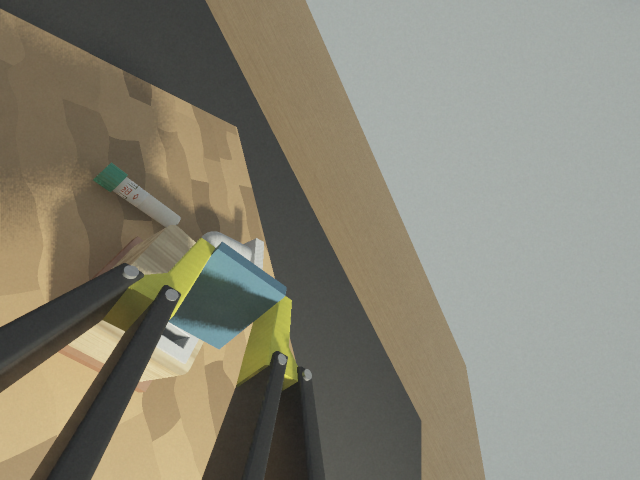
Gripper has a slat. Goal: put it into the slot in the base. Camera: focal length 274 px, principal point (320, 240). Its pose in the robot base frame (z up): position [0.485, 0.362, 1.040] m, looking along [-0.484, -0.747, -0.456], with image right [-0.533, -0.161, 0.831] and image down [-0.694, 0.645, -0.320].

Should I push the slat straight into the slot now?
Not yet. Swing the slat's rear end 19° down in the image, pivoting on its leading end. Shift the slat 7 mm up in the image and 4 mm toward the camera. Then guide it straight in.

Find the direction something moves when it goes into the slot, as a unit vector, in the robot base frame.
[0.00, 0.00, -1.00]

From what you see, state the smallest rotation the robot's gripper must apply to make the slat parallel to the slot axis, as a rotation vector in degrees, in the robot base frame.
[-13, -13, 0]

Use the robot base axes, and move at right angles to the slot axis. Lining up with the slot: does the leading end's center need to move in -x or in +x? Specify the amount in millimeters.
8 mm +x

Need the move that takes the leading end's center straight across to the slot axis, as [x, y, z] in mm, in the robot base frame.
[8.0, -2.3, 0.0]

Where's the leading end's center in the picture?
(191, 328)

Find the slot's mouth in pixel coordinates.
(160, 324)

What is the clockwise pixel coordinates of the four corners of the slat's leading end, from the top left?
(161, 305), (222, 340), (219, 349), (155, 315)

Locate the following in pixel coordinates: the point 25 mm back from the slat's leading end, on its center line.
(214, 306)

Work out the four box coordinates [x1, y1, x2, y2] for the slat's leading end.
[155, 305, 222, 349]

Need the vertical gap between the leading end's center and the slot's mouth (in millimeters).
23

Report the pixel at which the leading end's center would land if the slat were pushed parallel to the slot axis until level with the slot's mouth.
(168, 334)

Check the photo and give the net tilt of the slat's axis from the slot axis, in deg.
19
